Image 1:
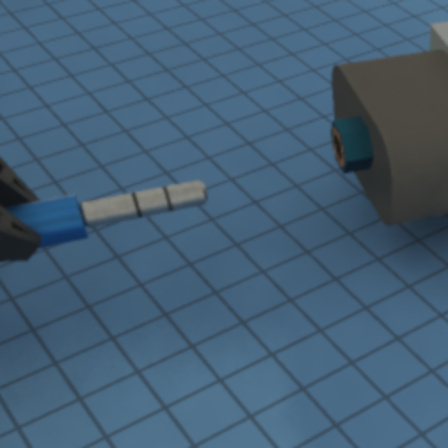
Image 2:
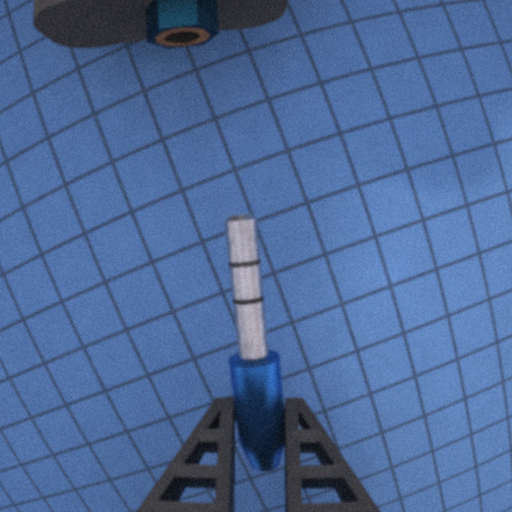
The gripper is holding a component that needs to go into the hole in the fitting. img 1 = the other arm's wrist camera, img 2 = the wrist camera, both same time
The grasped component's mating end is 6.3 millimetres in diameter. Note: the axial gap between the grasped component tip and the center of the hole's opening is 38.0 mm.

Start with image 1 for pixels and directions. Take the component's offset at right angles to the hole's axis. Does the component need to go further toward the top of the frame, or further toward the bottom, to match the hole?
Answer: Further toward the top
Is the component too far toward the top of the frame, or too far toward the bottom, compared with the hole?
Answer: Too far toward the bottom
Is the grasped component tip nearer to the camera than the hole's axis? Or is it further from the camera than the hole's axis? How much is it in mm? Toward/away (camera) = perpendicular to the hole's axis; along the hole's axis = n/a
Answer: Nearer, 7.6 mm
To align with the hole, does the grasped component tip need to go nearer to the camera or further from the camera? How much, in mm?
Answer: Further, 7.6 mm
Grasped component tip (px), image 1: (205, 191)
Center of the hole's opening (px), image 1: (338, 147)
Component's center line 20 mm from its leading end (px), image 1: (124, 207)
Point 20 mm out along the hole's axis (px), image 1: (266, 160)
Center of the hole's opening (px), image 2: (182, 37)
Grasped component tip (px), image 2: (240, 214)
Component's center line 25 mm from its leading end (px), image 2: (251, 335)
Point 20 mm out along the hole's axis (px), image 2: (187, 130)
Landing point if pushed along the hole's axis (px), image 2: (227, 32)
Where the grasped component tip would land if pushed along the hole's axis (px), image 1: (348, 164)
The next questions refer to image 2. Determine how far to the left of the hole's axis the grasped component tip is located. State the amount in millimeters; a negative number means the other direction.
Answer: -9.0
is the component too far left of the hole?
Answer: no
